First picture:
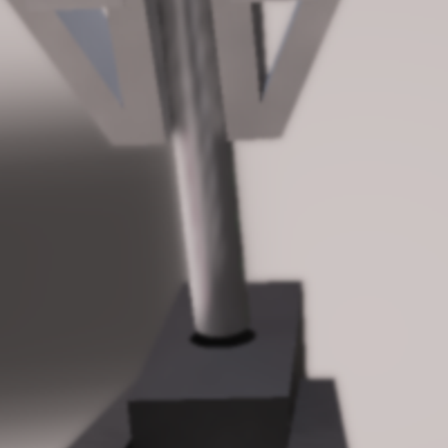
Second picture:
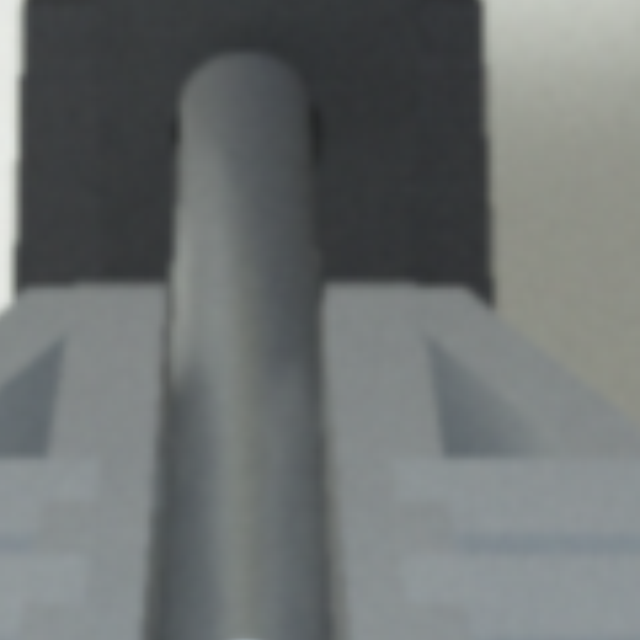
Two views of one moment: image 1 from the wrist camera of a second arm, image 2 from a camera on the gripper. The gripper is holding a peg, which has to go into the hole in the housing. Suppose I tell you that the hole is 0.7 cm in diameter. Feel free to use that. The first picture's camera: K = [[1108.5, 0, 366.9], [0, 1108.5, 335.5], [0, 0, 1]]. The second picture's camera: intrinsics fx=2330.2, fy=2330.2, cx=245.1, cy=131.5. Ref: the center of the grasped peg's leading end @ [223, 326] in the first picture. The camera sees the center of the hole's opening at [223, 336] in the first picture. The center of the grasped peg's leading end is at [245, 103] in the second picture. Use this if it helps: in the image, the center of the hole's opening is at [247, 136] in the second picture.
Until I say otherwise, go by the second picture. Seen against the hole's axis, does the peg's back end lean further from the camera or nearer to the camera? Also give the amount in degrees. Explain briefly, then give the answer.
Tip at [245, 103]
30 mm back along its center line: [245, 547]
If it were straight, that would be at [262, 464]
The difference has a component of 85.3 px further from the camera
At about 24.18 px/mm, that's 85.3 / 24.18 = 3.5 mm
Its back end leans asin(3.5 / 30) = 7° that way, so its tip points nearer to the camera
Answer: Further, 7°
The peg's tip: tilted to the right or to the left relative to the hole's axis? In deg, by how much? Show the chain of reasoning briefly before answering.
Tip at [245, 103]
30 mm back along its center line: [245, 547]
If it were straight, that would be at [262, 464]
The difference has a component of 20.6 px to the left
At about 28.86 px/mm, that's 20.6 / 28.86 = 0.7 mm
Its back end leans asin(0.7 / 30) = 1° that way, so its tip points to the right
Answer: Right, 1°
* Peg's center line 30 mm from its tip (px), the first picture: [193, 42]
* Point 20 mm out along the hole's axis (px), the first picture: [210, 147]
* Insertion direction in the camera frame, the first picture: [0.02, 0.94, 0.34]
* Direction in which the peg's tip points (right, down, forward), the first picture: [0.04, 0.89, 0.45]
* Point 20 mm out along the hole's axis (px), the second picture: [258, 356]
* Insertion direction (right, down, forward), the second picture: [-0.02, -0.42, 0.91]
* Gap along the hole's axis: 0.5 mm
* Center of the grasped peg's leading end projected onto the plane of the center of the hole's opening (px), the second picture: [245, 99]
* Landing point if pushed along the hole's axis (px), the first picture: [223, 330]
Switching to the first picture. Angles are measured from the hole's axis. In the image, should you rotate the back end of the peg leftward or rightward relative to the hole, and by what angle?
Rightward, 2°
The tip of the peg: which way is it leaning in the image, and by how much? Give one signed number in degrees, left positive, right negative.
-2°
